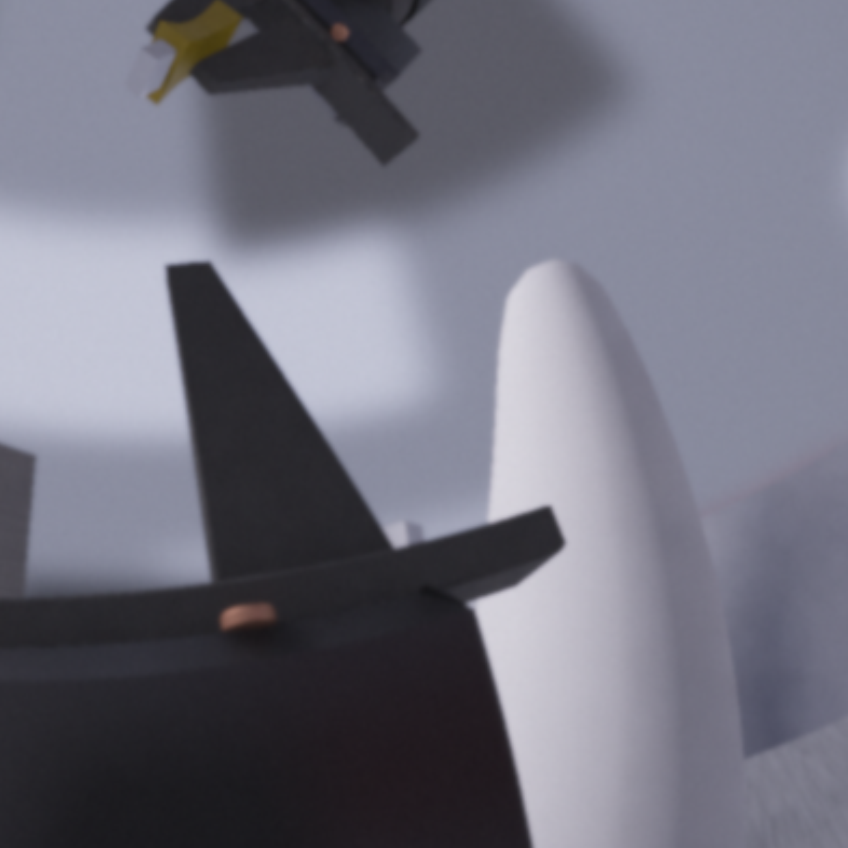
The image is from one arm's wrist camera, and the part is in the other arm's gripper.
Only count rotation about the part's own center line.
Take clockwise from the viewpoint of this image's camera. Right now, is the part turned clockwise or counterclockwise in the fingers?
Counterclockwise
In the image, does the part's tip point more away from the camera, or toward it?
Toward
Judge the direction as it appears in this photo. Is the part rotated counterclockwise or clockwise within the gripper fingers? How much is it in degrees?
Counterclockwise, 10°
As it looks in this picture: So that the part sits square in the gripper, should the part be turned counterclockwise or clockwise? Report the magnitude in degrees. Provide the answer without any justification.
Clockwise, 10°
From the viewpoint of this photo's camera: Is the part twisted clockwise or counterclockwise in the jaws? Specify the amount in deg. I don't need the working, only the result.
Counterclockwise, 10°
